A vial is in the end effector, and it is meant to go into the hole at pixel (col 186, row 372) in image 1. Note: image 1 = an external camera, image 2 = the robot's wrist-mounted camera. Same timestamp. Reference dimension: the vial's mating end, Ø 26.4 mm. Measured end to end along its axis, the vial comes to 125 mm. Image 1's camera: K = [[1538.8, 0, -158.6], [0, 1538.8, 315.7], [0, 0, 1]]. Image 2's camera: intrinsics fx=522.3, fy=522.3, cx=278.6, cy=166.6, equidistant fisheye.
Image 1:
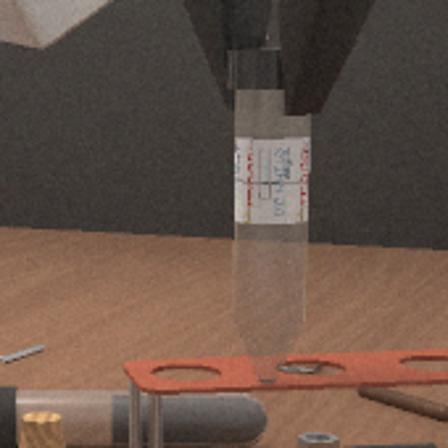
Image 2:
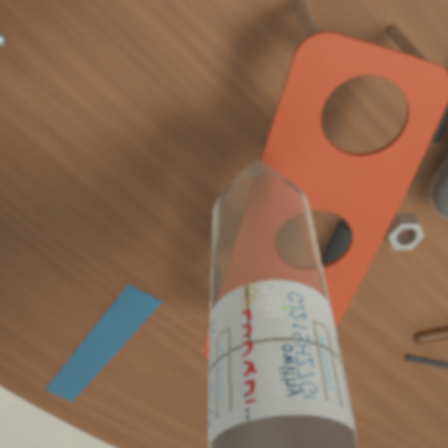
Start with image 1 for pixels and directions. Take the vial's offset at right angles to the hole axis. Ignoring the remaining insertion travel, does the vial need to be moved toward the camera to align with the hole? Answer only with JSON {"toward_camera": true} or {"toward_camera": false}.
{"toward_camera": false}
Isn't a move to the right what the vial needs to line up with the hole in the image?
No
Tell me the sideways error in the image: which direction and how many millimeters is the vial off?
Right, 31 mm
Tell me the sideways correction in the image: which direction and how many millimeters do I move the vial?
Left, 31 mm
